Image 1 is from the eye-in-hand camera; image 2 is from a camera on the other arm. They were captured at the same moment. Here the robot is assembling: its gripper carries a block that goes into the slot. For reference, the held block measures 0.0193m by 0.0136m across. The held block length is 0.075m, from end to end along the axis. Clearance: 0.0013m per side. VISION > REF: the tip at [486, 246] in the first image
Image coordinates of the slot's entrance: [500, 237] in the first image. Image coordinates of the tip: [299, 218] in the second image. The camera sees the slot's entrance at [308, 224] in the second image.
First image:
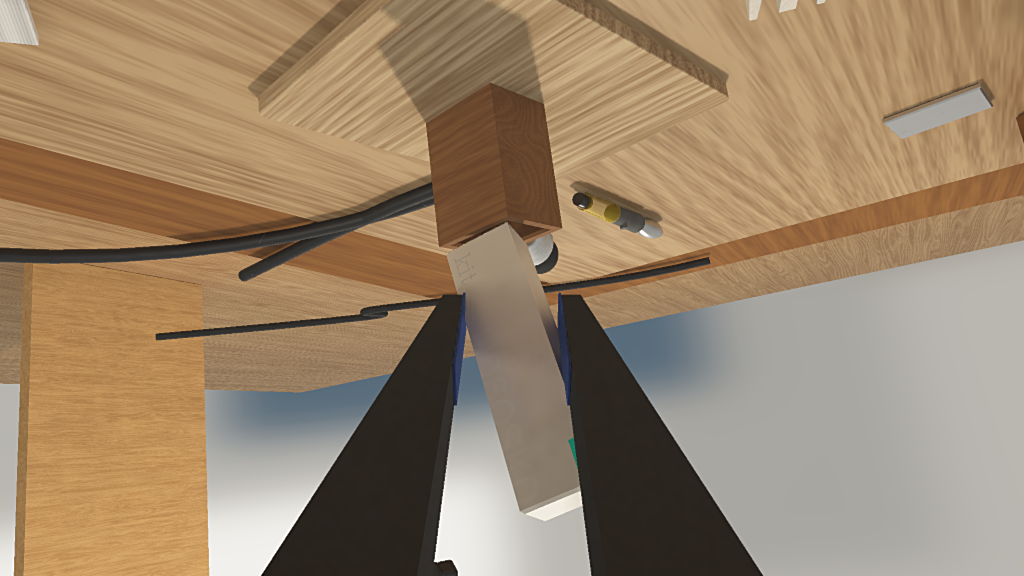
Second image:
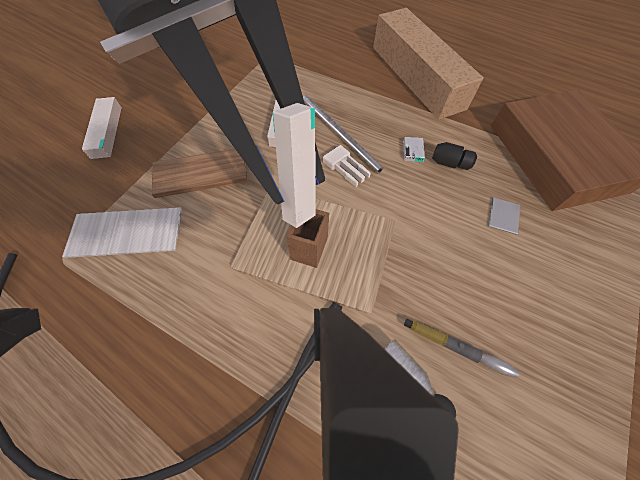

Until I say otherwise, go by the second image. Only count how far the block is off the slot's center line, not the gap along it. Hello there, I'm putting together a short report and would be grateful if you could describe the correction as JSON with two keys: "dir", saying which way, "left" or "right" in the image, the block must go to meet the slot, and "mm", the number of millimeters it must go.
{"dir": "right", "mm": 6.0}

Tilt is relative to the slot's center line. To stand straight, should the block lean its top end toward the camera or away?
toward

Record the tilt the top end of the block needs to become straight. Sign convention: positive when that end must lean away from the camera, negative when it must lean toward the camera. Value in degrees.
-21°

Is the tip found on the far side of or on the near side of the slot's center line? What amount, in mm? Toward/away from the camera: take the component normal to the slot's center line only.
Far side, 3.2 mm

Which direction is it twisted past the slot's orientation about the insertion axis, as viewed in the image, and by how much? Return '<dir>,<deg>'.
clockwise,23

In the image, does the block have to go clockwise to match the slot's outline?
No.

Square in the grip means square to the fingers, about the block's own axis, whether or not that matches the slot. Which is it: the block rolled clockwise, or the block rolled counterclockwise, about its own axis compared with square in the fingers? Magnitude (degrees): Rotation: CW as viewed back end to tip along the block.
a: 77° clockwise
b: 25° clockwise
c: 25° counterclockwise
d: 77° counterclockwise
c
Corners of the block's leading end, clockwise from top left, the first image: [449, 251], [505, 222], [522, 242], [469, 269]
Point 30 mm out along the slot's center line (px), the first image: [513, 339]
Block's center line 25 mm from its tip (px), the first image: [510, 321]
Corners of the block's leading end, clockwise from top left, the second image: [284, 220], [301, 209], [314, 216], [296, 227]
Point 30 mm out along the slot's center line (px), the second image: [307, 199]
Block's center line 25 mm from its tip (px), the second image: [297, 187]
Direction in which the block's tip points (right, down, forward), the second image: [0.01, 0.75, 0.66]
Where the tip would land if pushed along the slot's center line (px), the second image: [299, 221]
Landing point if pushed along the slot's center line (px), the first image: [484, 233]

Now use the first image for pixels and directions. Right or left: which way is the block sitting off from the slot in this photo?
left

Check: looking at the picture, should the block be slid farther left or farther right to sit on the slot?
Farther right

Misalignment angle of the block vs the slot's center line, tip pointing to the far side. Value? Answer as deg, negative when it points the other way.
19
